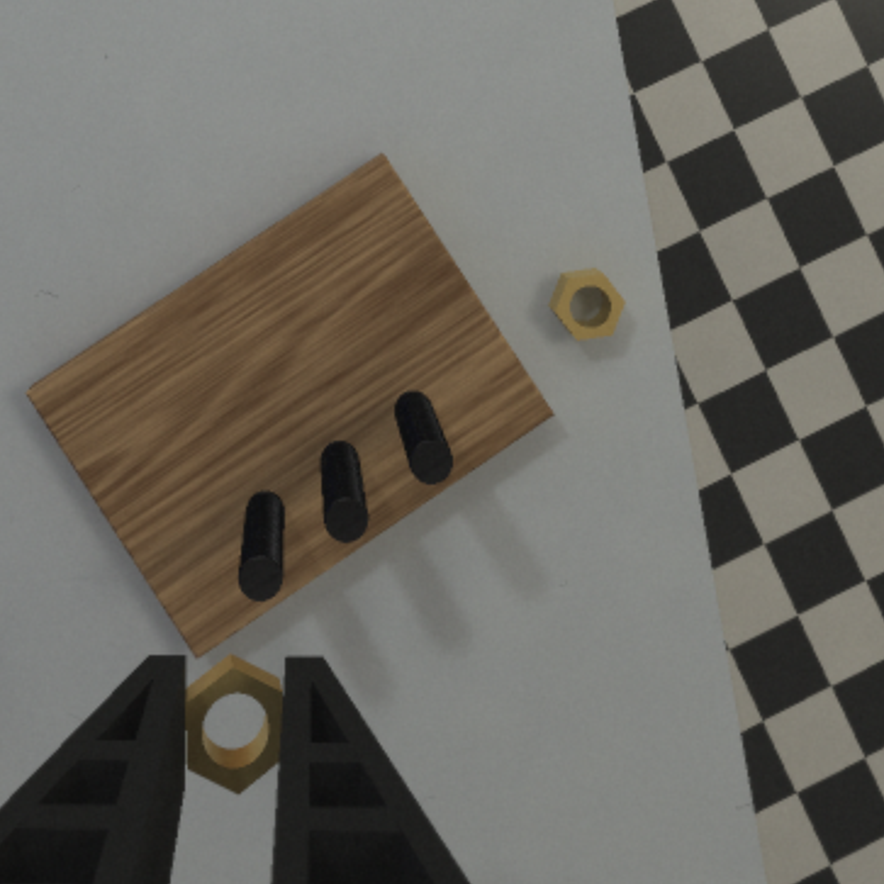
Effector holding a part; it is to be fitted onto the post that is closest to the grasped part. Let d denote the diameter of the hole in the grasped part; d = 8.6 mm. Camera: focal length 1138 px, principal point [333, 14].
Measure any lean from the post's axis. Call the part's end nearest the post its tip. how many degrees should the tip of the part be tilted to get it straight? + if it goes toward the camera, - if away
+12°

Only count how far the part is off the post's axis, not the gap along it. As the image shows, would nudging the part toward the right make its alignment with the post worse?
No

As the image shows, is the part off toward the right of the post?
No

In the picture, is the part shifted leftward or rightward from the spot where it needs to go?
It's shifted leftward.

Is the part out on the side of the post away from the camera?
No
